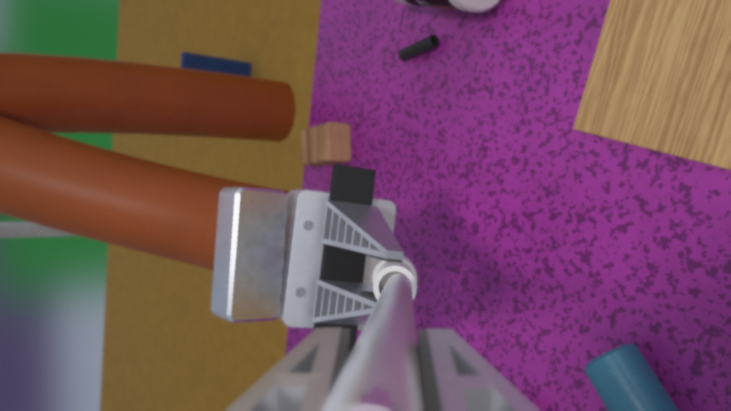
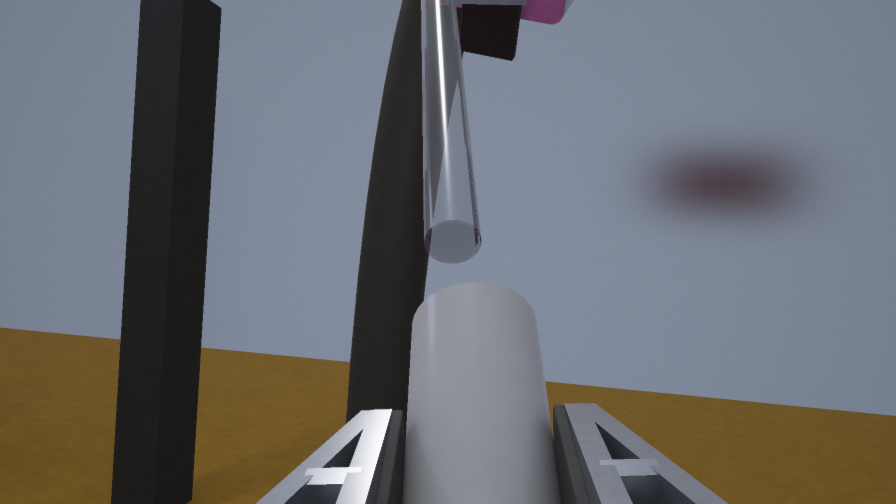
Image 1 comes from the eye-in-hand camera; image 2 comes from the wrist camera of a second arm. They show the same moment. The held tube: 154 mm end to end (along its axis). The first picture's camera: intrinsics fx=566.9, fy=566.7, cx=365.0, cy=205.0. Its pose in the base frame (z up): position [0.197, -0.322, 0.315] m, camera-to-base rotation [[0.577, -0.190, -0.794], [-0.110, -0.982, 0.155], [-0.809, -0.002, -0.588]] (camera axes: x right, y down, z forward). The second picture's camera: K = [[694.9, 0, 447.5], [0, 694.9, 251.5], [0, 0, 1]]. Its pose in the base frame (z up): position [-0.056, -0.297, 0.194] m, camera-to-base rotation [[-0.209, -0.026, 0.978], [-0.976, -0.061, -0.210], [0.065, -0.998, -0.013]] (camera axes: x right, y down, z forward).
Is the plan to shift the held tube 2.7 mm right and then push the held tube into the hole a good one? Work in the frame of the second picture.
Yes. It's already straight, so go ahead.
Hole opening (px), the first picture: (394, 287)
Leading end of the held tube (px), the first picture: (398, 286)
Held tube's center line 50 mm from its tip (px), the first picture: (395, 302)
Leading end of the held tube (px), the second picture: (452, 242)
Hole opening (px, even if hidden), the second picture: (474, 328)
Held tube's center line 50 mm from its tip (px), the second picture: (443, 84)
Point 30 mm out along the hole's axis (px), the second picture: (469, 194)
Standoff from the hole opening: 18.9 mm
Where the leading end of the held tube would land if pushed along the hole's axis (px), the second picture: (453, 333)
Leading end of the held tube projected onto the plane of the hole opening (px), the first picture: (398, 280)
